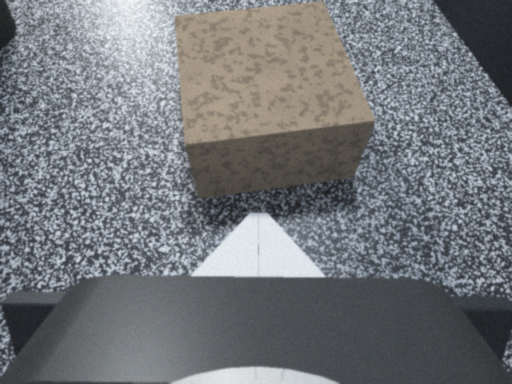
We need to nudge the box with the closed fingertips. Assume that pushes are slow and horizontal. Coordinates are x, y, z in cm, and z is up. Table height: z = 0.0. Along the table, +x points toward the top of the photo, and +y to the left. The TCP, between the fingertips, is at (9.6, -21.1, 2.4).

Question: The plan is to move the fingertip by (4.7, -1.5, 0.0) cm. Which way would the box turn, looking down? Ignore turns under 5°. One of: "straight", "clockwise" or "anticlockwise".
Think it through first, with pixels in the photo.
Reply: The push goes from (258, 223) to (288, 139).
In the photo, it goes mostly up.
The center of mass is at (263, 95).
The push's line passes right of the center of mass.
Pushing up, right of the center of mass, turns it counterclockwise.
Answer: anticlockwise
